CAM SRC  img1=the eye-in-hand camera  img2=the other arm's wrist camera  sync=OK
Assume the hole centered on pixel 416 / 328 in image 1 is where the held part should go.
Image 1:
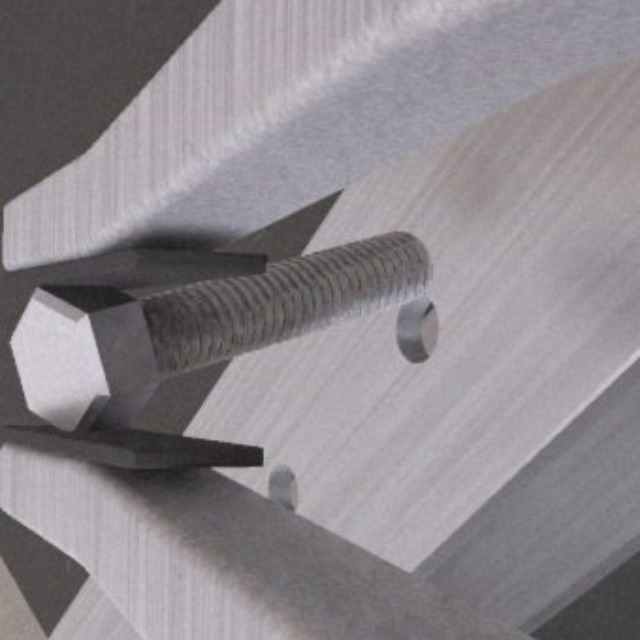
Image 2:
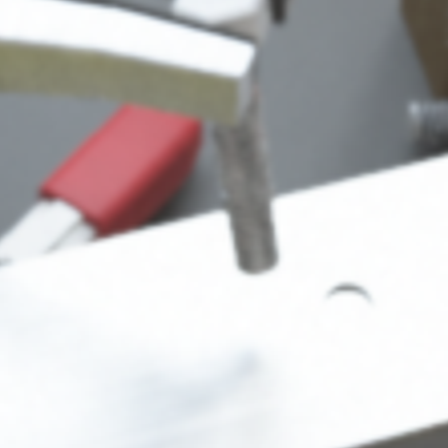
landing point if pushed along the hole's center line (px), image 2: [255, 308]
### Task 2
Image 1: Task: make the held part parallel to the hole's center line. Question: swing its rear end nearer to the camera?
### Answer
no
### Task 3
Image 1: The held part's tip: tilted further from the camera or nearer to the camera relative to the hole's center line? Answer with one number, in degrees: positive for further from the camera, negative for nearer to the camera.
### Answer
15
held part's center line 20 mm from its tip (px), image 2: [241, 155]
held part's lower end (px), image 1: [404, 266]
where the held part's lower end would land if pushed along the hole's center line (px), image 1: [494, 269]
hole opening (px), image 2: [349, 301]
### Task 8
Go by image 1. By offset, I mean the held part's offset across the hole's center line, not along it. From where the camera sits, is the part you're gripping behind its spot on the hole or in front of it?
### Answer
In front
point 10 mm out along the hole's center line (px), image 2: [353, 263]
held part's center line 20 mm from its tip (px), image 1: [271, 304]
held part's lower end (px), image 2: [258, 264]
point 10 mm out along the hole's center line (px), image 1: [344, 327]
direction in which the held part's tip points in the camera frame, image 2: [0.12, 0.86, 0.49]
